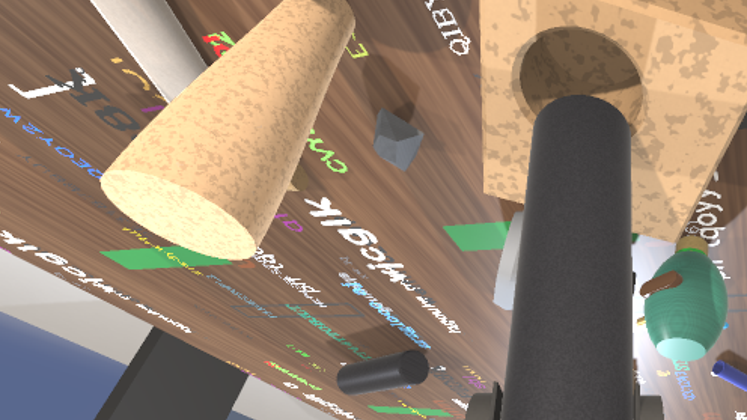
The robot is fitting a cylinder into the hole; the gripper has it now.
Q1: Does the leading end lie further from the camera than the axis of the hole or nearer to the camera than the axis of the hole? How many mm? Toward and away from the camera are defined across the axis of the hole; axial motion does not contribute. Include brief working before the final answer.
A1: Leading end at (582, 134), hole at (579, 95)
Gap along the axis ≈ 4.2 mm
Pushed straight in, it lands at (585, 122)
Its miss has a component of 23.4 px further from the camera
Scale that way ≈ 3.48 px/mm
Offset = 23.4 / 3.48 = 6.7 mm
=> 6.7 mm further
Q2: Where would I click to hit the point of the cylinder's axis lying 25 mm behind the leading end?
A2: (578, 215)
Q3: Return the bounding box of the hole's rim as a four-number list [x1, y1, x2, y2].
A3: [518, 34, 641, 145]
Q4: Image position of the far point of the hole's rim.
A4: (568, 142)
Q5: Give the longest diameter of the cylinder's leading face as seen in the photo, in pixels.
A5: 88
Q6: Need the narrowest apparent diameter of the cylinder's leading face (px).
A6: 71
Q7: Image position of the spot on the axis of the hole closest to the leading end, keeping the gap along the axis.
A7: (576, 107)
